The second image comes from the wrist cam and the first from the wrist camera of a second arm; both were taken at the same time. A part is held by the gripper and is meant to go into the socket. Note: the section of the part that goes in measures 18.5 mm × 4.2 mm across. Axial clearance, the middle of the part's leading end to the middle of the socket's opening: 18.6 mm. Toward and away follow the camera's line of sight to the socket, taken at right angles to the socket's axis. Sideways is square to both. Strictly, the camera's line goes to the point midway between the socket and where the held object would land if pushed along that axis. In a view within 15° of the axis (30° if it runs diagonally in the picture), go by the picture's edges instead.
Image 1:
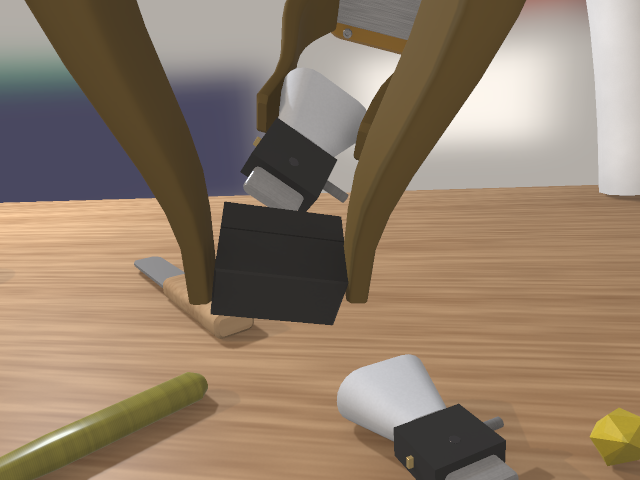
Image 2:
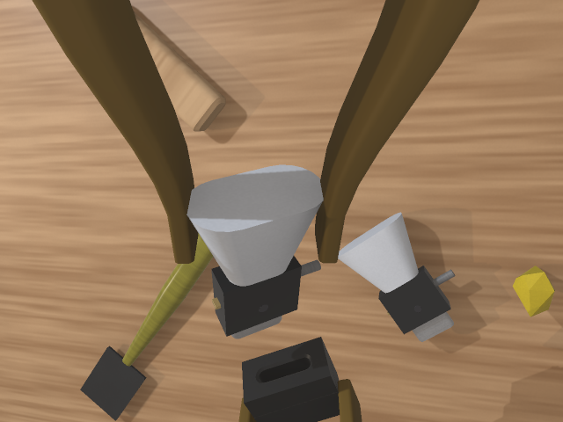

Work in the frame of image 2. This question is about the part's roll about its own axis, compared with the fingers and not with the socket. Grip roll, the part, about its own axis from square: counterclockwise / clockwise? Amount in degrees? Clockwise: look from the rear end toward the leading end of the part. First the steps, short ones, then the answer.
Across its leading end, its midline runs from (232, 335) to (279, 317)
Square in the fingers, that would run from (230, 327) to (282, 326)
So it's rolled about 24° counterclockwise
So: counterclockwise, 24°
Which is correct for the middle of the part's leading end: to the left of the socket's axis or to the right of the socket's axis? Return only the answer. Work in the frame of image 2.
left
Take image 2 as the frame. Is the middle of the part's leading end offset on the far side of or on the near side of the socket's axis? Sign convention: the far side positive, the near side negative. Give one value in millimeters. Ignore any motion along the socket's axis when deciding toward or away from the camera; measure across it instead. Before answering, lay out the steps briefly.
Image 2: leading end at (256, 326), socket at (283, 368)
Image 1: leading end at (268, 202), socket at (279, 232)
Let g be the gap along the axis, d the offset away from image 2's camera, and s the offset to the right in image 2
s ≈ -1.2 mm
In image 2 it looks 16.2 mm out along the axis: 0.63 g + 0.78 d = 16.2
In image 1 it looks 9.1 mm out along the axis: 0.68 g - 0.66 d - 0.31 s = 9.1
Solving: g = 18.5 mm, d = 5.8 mm
So: 5.8
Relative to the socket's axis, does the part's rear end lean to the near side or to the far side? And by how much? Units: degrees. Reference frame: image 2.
near side, 13°
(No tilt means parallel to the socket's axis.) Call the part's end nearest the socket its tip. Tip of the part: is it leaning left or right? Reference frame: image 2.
Left.
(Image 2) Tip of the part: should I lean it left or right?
Right.
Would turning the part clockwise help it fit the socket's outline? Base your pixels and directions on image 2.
Yes.
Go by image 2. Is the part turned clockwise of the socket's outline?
No.
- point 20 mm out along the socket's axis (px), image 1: (280, 187)
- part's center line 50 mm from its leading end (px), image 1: (320, 116)
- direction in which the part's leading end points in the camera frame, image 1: [-0.32, 0.69, -0.65]
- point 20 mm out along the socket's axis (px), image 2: (264, 333)
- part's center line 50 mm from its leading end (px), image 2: (257, 214)
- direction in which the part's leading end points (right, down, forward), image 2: [-0.04, 0.77, 0.64]
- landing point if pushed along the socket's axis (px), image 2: (274, 358)
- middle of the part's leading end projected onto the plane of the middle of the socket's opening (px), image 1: (266, 244)
